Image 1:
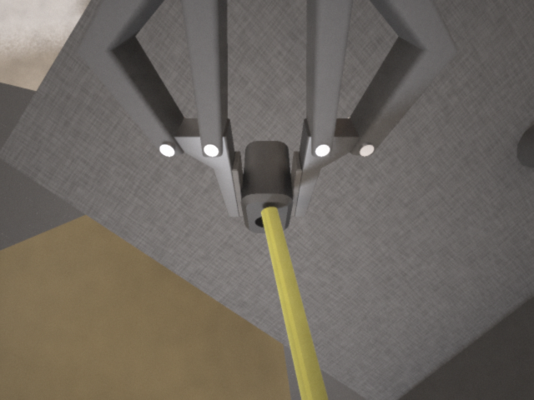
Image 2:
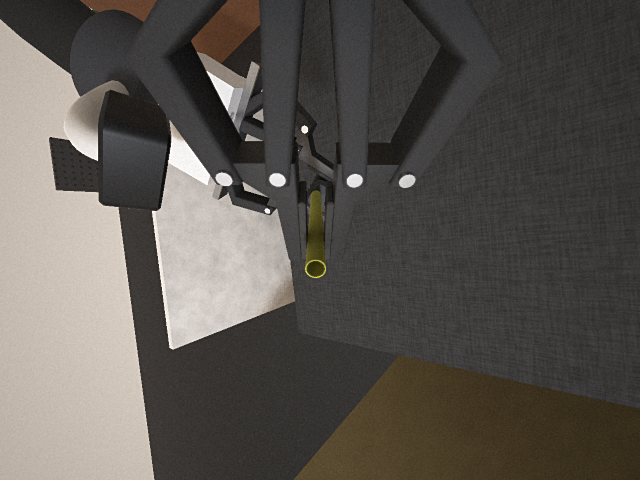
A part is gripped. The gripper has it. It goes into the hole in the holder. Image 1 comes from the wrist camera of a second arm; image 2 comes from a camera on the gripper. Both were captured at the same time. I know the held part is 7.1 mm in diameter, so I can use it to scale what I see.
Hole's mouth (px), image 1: [267, 222]
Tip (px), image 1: [269, 211]
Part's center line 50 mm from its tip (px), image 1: [304, 355]
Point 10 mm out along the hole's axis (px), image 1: [267, 241]
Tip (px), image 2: [316, 195]
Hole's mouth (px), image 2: [332, 204]
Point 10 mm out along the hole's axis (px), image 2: [331, 210]
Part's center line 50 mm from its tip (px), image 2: [315, 219]
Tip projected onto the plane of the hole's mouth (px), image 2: [316, 194]
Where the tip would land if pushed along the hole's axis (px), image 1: [269, 206]
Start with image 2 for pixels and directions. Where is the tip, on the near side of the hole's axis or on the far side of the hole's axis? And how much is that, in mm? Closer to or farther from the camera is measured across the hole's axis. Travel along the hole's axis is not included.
Near side, 4.6 mm
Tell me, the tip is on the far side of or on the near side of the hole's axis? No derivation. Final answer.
Near side
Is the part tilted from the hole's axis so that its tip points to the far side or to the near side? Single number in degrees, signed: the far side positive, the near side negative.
+11
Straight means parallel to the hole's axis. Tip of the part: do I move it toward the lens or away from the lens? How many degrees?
Toward the lens, 11°
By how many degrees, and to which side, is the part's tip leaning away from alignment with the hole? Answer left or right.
5 degrees, left
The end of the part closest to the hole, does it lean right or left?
It leans left.
